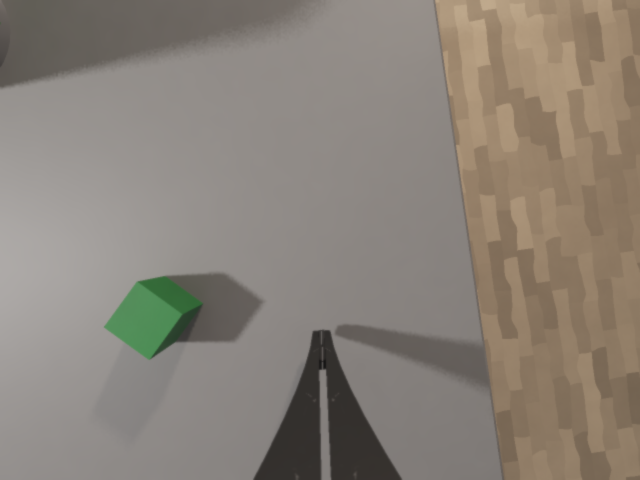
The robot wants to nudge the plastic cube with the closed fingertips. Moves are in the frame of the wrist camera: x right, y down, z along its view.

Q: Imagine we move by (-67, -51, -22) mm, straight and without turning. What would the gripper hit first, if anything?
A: Nothing
